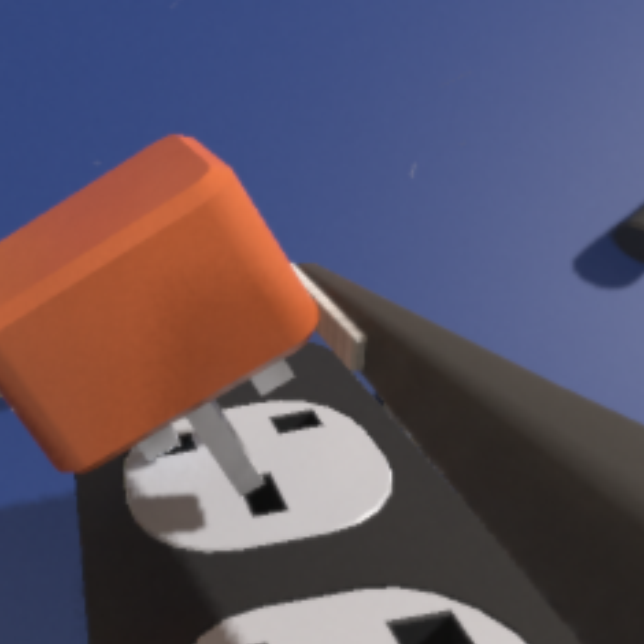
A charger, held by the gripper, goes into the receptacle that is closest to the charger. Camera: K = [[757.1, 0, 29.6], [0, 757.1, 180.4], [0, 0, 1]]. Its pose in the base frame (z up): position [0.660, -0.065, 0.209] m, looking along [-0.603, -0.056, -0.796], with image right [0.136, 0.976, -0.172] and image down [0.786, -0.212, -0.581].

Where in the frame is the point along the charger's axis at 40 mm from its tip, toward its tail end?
x=96, y=244
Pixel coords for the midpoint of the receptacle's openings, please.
x=248, y=465
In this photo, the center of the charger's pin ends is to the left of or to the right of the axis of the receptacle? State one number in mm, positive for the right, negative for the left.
-2
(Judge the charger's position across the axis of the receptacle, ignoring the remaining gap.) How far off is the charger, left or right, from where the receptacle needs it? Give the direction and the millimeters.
2 mm left
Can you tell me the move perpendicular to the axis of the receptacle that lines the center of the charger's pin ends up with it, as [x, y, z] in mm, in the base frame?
[-2.9, 2.4, -2.5]
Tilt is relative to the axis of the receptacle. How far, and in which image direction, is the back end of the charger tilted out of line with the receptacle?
21° to the left
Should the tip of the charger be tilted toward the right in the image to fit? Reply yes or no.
no
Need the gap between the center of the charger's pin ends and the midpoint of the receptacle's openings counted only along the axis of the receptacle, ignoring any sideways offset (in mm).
6 mm
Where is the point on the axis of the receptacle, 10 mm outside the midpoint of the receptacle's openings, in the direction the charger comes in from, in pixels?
x=238, y=411
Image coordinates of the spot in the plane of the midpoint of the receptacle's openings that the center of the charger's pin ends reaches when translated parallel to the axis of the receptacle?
x=240, y=482
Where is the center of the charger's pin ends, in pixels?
x=233, y=447
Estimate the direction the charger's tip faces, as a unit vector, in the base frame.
[0.61, 0.36, -0.71]
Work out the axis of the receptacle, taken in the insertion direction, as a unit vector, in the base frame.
[0.65, 0.00, -0.76]
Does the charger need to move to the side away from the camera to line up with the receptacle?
Yes
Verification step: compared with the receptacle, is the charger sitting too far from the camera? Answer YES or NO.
NO
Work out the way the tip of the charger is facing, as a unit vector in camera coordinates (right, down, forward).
[0.56, 0.81, 0.18]
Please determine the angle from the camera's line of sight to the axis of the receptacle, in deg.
55°
